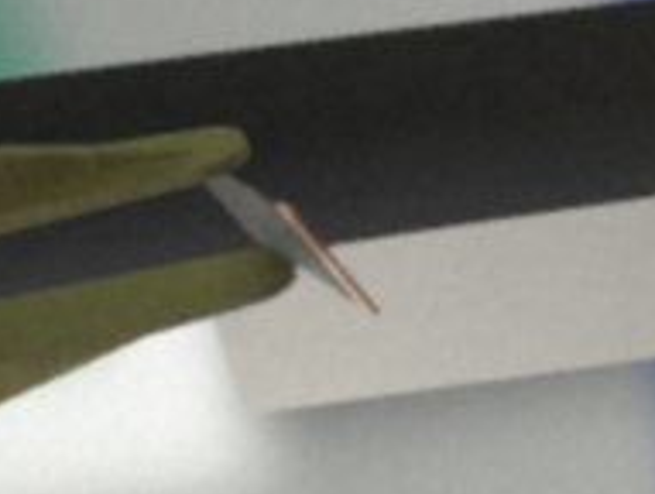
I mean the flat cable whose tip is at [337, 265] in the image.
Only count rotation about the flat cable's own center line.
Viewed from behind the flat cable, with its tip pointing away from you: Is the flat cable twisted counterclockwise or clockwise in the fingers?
Clockwise
